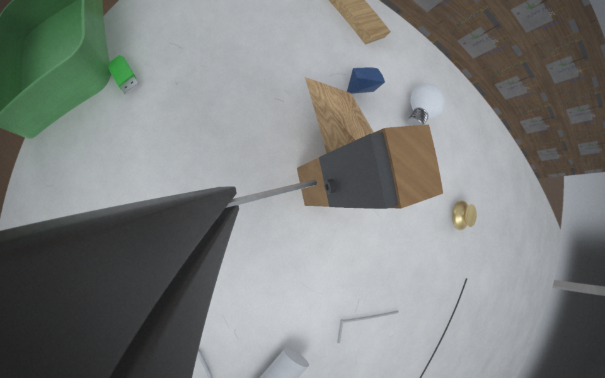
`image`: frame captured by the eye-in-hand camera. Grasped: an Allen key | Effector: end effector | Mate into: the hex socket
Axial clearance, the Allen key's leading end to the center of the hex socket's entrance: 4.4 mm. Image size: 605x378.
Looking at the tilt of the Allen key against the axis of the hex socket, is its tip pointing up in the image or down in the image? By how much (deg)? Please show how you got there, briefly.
Tip at (315, 182)
30 mm back along its center line: (265, 194)
If it were straight, that would be at (257, 194)
The difference has a component of 1.8 px down in the image
At about 2.2 px/mm, that's 1.8 / 2.2 = 0.8 mm
Its rear end leans asin(0.8 / 30) = 2° that way, so its tip points up in the image
Answer: 2° up

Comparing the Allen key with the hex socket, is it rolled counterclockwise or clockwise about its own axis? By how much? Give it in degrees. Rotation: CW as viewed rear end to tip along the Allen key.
Hard to tell from this view: probably between 73° clockwise and 1° clockwise. A closer look or another angle would help.

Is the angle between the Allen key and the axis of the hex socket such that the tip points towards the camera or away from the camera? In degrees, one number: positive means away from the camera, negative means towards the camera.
21

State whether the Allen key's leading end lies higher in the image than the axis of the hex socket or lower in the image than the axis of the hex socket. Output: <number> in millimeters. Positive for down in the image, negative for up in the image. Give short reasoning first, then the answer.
Tip at (315, 182), hex socket at (326, 187)
Gap along the axis ≈ 4.4 mm
Pushed straight in, it lands at (322, 180)
Its miss has a component of 7.0 px up in the image
Scale that way ≈ 1.96 px/mm
Offset = 7.0 / 1.96 = 3.6 mm
Answer: -3.6

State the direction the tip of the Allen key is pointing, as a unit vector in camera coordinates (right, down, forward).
[0.75, -0.19, 0.64]

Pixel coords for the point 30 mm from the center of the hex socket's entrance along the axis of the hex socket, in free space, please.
(269, 199)

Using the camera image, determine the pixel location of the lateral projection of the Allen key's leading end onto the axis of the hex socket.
(319, 188)
